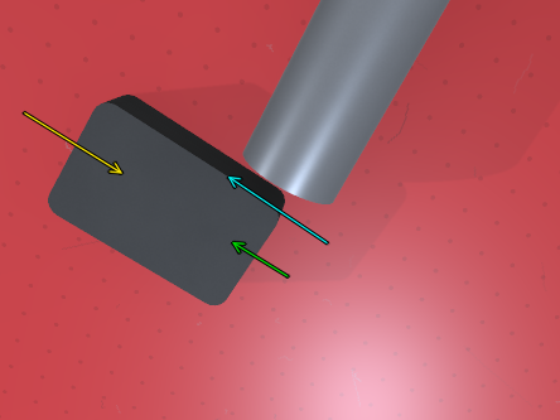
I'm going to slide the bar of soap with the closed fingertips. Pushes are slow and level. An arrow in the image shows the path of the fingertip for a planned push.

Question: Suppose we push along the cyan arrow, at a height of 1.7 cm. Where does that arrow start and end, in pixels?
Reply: From (327, 242) to (229, 177)

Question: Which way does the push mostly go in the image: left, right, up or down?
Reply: left

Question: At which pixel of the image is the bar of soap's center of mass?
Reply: (171, 201)

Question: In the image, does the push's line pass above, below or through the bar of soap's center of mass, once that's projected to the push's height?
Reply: Above it

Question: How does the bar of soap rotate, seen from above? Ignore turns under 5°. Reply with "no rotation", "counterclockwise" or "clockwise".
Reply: counterclockwise
